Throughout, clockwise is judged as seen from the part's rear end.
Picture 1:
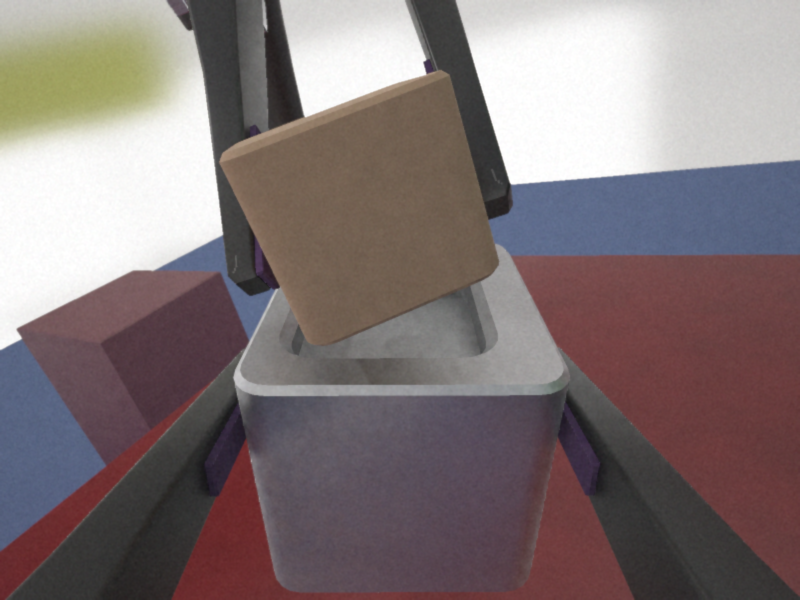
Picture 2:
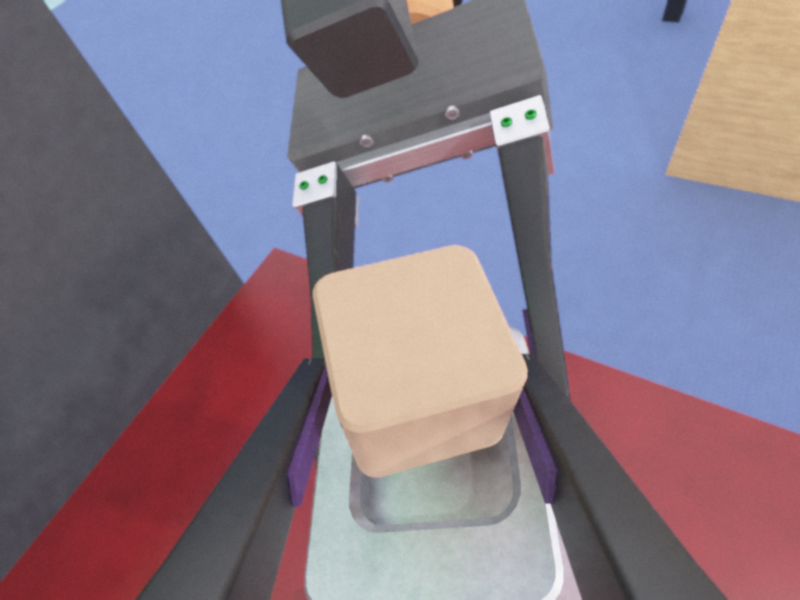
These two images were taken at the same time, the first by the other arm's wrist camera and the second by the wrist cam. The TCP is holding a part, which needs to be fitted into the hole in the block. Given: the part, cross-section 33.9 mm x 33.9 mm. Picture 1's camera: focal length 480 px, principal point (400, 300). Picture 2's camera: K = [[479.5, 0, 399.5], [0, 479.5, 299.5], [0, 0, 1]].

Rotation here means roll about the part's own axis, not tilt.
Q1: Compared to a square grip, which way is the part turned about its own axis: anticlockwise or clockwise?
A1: Anticlockwise
